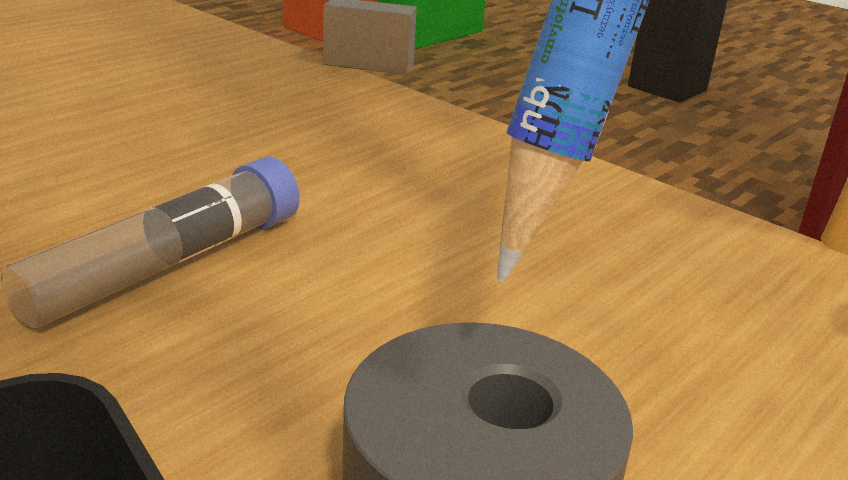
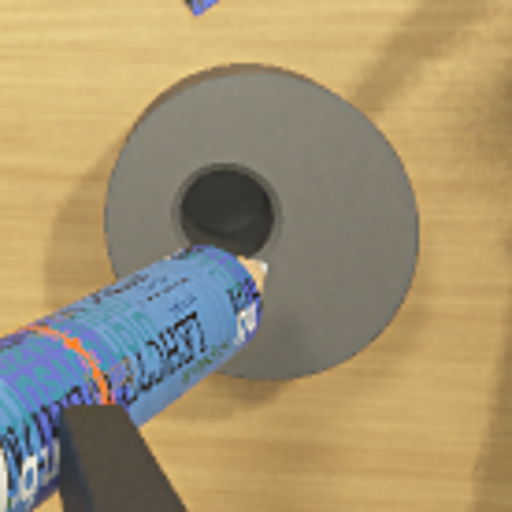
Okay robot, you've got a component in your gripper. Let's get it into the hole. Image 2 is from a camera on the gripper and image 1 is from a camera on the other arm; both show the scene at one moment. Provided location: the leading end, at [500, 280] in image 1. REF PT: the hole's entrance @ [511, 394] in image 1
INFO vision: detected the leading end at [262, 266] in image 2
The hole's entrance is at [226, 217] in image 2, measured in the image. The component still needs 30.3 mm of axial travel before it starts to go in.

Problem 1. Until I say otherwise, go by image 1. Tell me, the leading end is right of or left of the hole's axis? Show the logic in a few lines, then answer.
Leading end at [500, 280], hole at [511, 394]
Gap along the axis ≈ 30.3 mm
Pushed straight in, it lands at [486, 398]
Its miss has a component of 24.4 px left
Scale that way ≈ 4.62 px/mm
Offset = 24.4 / 4.62 = 5.3 mm
Answer: Left

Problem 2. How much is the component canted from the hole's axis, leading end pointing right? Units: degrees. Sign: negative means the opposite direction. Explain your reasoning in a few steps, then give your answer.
Leading end at [500, 280]
50 mm back along its center line: [587, 34]
If it were straight, that would be at [530, 32]
The difference has a component of 57.9 px right
At about 5.63 px/mm, that's 57.9 / 5.63 = 10.3 mm
Its back end leans asin(10.3 / 50) = 12° that way, so its leading end points left
Answer: -12

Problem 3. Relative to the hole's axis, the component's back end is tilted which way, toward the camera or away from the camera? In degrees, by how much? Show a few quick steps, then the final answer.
If it were straight, the component would be seen about 59° from end-on
It's seen about 76° from end-on
Its back end leans 76 - 59 = 17° away from the camera, so its leading end points toward the camera
Answer: Away, 17°

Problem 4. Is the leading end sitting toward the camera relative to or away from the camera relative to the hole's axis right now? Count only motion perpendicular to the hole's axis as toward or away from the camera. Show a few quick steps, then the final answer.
Leading end at [500, 280], hole at [511, 394]
Gap along the axis ≈ 30.3 mm
Pushed straight in, it lands at [486, 398]
Its miss has a component of 7.7 px toward the camera
Scale that way ≈ 2.93 px/mm
Offset = 7.7 / 2.93 = 2.6 mm
Answer: Toward
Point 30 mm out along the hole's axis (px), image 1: [527, 278]
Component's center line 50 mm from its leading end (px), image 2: [153, 334]
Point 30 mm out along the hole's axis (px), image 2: [232, 248]
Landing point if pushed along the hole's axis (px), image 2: [253, 232]

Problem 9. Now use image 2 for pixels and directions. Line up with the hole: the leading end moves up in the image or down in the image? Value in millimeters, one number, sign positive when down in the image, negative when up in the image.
-2.9
